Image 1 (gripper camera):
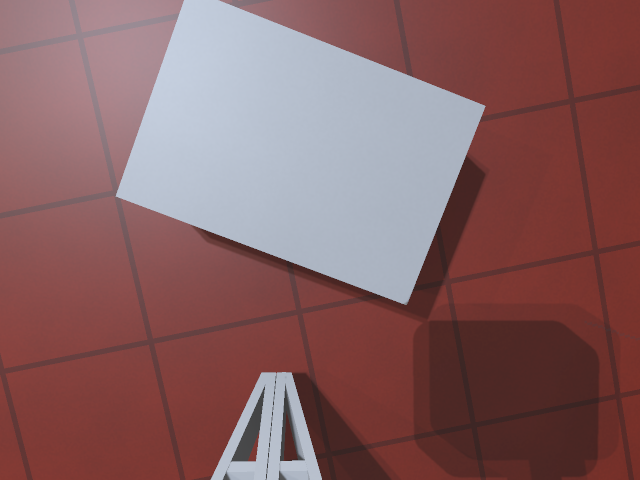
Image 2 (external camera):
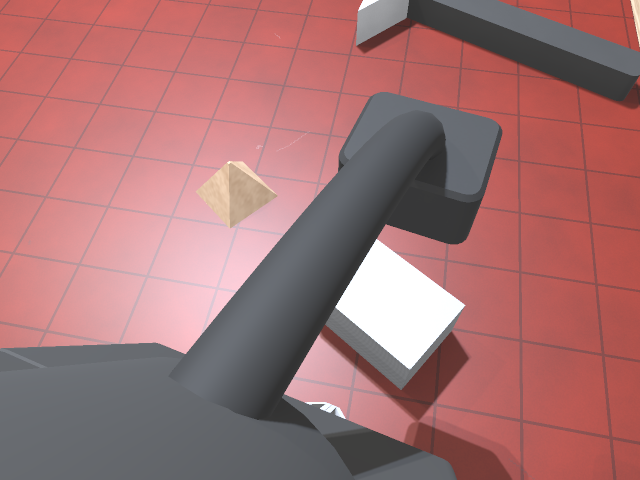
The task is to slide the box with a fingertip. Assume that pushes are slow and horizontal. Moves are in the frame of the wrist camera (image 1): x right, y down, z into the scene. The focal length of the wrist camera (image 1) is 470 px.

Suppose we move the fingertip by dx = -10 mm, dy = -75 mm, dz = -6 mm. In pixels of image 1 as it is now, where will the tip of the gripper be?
(237, 108)

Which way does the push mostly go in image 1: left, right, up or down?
up

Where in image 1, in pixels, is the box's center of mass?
(302, 159)

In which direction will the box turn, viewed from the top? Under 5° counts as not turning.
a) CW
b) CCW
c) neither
a

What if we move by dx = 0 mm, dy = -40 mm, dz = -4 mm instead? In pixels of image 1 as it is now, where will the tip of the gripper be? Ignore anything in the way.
(275, 240)
